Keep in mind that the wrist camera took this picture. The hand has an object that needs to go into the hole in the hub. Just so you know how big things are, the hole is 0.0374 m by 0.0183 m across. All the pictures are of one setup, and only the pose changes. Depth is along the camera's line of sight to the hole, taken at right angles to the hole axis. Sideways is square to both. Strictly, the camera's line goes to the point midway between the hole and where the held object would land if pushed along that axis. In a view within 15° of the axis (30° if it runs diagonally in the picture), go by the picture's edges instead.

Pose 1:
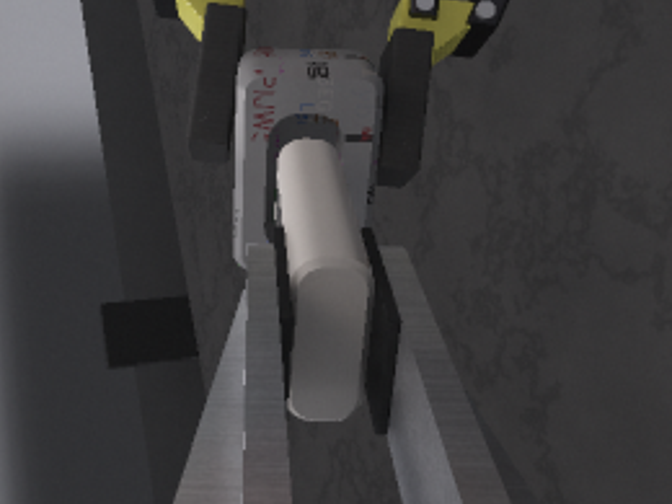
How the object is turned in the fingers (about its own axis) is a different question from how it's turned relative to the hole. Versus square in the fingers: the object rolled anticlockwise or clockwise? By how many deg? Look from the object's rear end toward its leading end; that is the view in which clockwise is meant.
0°

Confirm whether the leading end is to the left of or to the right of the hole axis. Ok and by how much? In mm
0.0 mm

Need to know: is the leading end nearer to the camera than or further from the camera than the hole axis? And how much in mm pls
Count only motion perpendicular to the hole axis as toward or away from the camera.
0.0 mm
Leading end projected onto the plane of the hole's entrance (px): [302, 187]
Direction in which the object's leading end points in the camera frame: [0.02, -0.44, 0.90]

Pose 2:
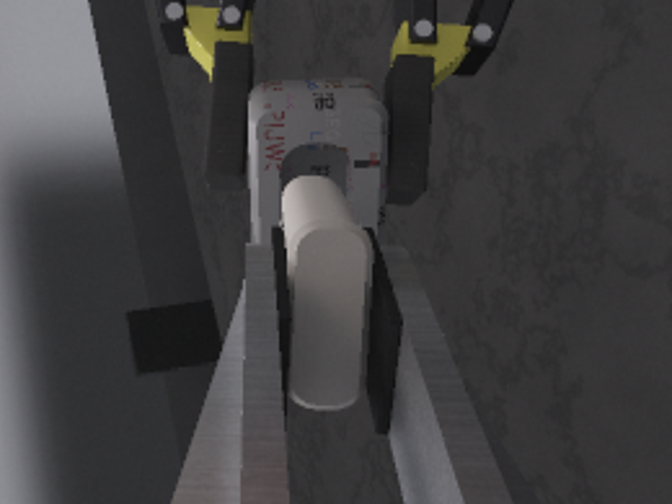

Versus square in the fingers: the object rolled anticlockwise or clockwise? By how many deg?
0°

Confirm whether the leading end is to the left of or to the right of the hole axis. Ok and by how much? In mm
Left, 2.8 mm
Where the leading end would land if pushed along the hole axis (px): [304, 212]
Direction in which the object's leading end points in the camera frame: [0.05, -0.20, 0.98]

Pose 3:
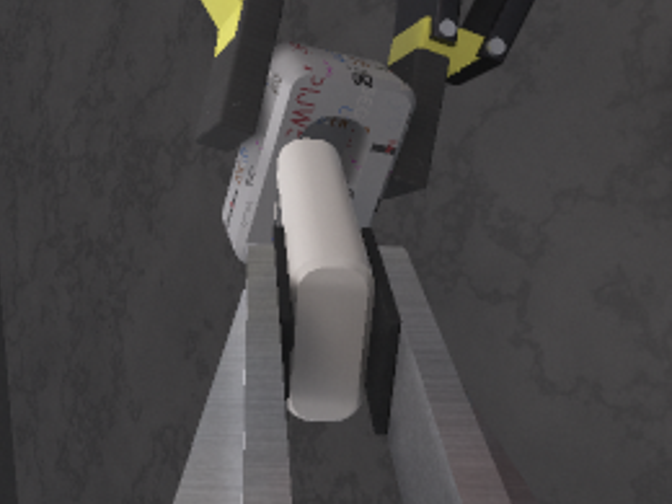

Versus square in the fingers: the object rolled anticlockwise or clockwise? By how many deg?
0°

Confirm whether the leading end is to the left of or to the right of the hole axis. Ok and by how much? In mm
Left, 6.9 mm

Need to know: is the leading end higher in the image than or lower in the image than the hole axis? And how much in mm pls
Higher, 1.5 mm
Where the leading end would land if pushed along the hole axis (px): [293, 184]
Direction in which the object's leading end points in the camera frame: [0.02, -0.44, 0.90]

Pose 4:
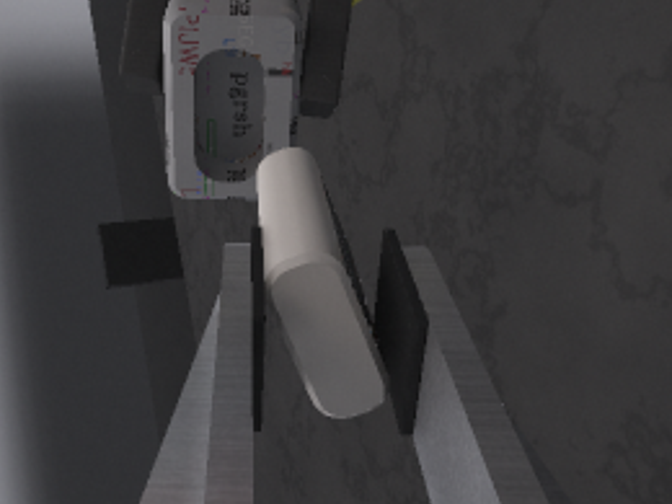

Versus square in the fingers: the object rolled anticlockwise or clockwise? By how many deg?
Anticlockwise, 24°

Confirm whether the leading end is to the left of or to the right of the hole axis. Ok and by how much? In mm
Right, 17.6 mm

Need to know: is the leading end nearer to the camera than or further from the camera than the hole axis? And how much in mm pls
Further, 11.0 mm
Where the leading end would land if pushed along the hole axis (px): [297, 154]
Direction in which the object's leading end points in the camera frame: [0.01, -0.40, 0.92]

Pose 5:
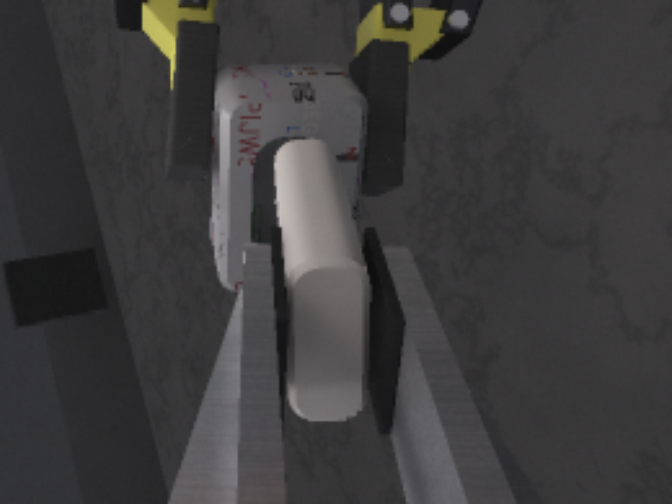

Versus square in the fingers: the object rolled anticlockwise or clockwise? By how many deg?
Anticlockwise, 4°

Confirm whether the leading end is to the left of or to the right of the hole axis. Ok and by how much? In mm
Right, 4.1 mm

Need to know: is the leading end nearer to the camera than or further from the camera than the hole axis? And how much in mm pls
Nearer, 2.7 mm
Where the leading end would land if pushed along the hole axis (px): [300, 192]
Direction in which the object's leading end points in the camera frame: [0.02, -0.44, 0.90]

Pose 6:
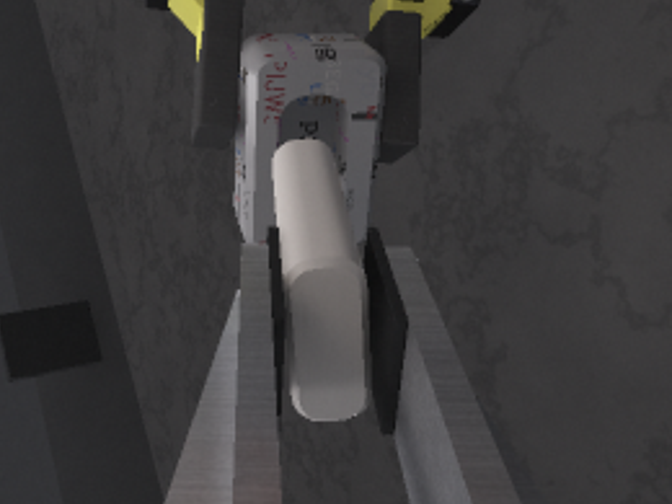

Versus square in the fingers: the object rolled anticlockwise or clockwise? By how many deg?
Anticlockwise, 7°

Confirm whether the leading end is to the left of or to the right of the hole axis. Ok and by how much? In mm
Left, 5.7 mm
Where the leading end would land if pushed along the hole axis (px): [289, 173]
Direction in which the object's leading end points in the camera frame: [0.02, -0.44, 0.90]

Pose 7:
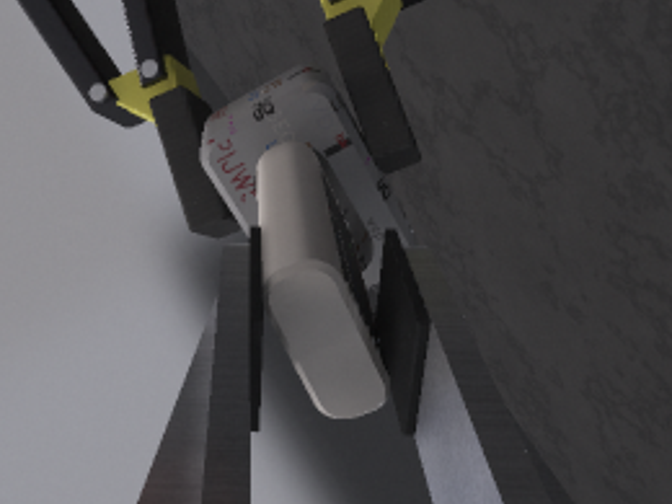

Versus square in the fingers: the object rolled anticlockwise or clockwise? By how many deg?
Anticlockwise, 26°

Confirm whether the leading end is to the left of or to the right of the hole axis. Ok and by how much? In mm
Left, 1.6 mm

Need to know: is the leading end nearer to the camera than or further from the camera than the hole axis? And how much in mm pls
Nearer, 3.9 mm
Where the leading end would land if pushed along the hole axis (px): [305, 203]
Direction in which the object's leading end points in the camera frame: [0.02, -0.44, 0.90]
